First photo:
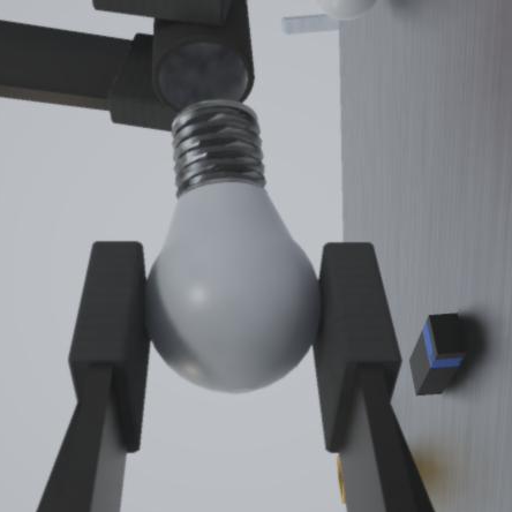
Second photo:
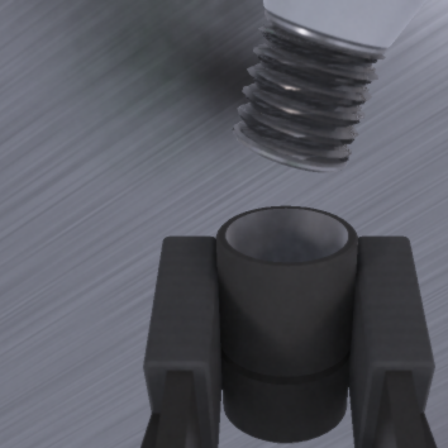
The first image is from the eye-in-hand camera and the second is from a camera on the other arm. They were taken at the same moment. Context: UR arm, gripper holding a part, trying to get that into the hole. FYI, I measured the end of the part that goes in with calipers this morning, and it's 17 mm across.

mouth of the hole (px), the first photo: (203, 80)
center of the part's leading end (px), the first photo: (214, 122)
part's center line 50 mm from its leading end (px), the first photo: (240, 383)
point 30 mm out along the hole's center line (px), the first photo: (207, 192)
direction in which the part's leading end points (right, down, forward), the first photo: [-0.09, -0.94, 0.33]
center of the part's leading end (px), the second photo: (289, 149)
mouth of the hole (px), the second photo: (286, 233)
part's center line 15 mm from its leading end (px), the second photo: (322, 40)
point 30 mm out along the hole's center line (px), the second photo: (289, 14)
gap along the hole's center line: 1.19 cm
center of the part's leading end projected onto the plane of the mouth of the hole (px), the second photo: (288, 228)
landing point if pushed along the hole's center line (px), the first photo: (212, 81)
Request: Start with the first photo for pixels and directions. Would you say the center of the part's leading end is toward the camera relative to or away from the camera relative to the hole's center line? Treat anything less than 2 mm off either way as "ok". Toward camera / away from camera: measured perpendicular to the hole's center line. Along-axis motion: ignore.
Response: ok
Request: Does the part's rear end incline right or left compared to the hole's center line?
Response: right
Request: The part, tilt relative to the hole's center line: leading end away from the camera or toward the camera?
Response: toward
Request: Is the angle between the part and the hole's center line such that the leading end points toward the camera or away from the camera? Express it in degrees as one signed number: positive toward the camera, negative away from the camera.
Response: 16.1
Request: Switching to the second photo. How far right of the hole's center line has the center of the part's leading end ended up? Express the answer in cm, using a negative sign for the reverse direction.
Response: 0.02
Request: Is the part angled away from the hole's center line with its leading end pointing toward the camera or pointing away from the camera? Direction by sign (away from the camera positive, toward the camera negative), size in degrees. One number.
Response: -3.6
